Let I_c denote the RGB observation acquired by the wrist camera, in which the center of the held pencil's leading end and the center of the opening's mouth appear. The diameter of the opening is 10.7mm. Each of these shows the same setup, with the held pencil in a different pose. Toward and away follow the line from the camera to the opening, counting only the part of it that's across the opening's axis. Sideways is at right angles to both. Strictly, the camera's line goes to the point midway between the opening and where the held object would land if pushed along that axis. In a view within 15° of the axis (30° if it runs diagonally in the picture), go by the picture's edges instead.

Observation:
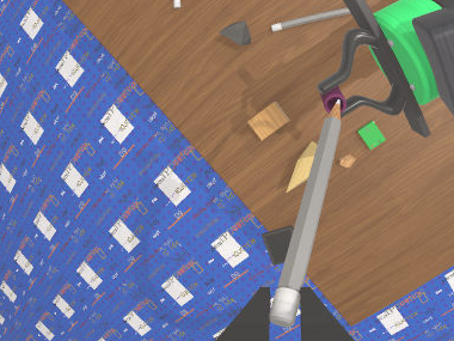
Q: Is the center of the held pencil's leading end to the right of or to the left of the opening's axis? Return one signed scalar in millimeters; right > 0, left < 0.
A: +3.1
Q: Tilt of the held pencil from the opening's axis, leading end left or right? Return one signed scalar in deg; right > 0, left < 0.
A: +21
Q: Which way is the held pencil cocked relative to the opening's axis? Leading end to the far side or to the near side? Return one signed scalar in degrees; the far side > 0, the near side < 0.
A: -12
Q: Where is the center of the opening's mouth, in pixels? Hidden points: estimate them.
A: (335, 104)

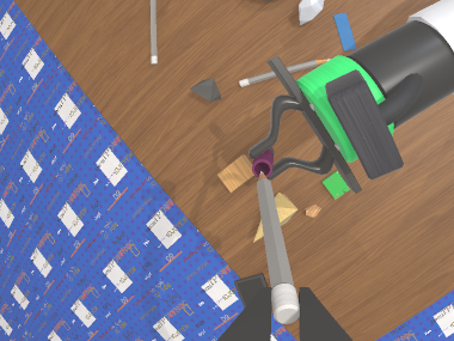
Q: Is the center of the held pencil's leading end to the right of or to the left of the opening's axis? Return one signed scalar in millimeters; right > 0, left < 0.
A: -0.2
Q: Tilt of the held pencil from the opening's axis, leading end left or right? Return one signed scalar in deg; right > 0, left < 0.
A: -7
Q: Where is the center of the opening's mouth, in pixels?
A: (262, 169)

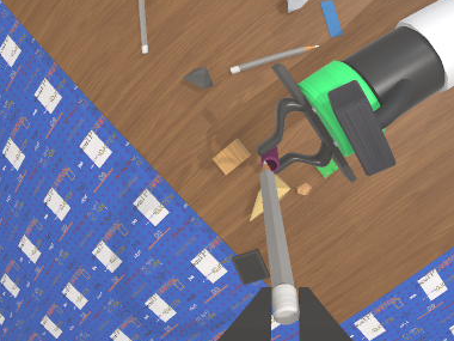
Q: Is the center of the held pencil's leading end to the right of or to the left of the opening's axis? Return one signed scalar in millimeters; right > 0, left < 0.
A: -3.8
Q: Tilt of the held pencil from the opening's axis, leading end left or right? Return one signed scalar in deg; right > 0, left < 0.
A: -2
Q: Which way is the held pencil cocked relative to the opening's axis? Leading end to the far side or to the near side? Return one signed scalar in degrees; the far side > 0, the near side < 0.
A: +2
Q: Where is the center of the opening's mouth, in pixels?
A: (270, 165)

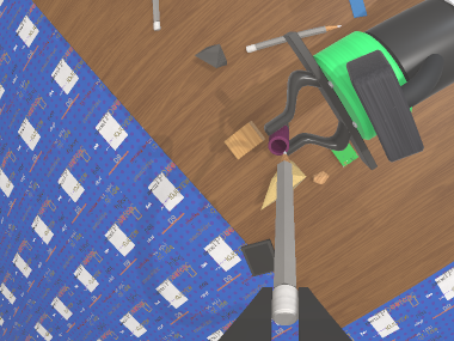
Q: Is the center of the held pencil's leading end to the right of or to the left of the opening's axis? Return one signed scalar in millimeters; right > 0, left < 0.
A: +4.2
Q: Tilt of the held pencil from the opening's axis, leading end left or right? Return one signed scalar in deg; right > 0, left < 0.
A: 0
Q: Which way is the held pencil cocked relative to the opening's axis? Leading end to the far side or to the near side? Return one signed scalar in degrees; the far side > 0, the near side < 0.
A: 0
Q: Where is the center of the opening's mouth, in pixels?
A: (278, 146)

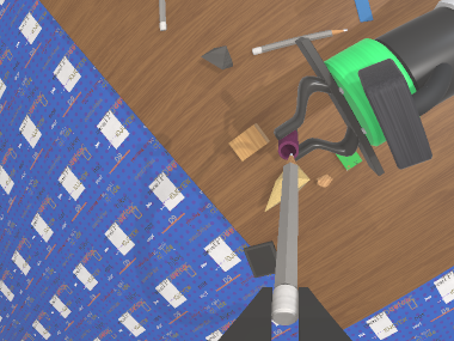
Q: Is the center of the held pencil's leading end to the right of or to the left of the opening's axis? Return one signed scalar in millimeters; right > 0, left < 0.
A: +2.0
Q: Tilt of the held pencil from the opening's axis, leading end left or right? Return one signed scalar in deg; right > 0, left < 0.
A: +1
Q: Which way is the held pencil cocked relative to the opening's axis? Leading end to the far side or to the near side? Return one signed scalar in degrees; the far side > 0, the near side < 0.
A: +1
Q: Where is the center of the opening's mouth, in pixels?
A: (288, 151)

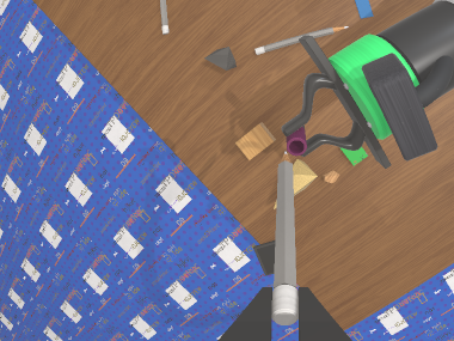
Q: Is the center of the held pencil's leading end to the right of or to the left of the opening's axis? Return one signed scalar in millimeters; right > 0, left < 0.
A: -7.7
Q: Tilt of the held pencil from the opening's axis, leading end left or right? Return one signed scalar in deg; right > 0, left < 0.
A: 0
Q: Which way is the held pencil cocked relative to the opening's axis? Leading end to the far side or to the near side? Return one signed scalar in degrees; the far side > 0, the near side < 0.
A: 0
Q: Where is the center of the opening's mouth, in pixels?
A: (296, 147)

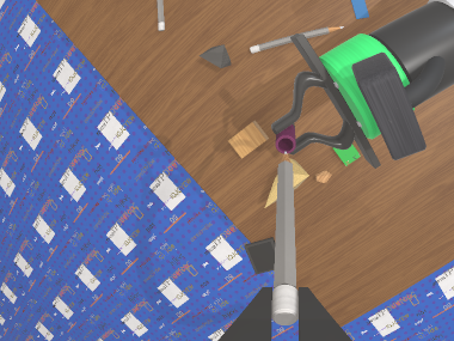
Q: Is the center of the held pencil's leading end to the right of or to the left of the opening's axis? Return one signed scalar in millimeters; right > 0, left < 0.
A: 0.0
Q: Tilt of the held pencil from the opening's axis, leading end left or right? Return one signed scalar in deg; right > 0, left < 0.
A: 0
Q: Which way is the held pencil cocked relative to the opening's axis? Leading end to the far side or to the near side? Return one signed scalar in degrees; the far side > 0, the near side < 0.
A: 0
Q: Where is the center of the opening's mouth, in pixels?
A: (285, 145)

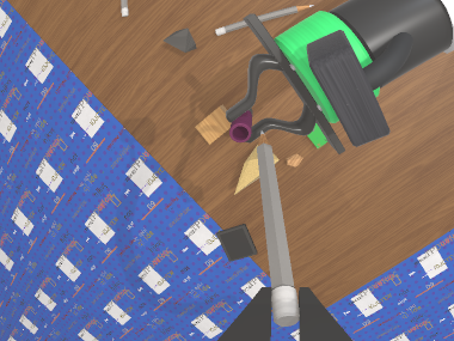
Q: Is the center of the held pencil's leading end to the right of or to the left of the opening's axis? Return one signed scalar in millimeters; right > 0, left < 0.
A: +14.1
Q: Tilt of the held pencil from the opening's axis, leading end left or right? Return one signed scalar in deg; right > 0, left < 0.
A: -4
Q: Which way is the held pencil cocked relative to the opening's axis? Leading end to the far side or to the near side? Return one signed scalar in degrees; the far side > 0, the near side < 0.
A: -4
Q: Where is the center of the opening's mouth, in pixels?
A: (240, 133)
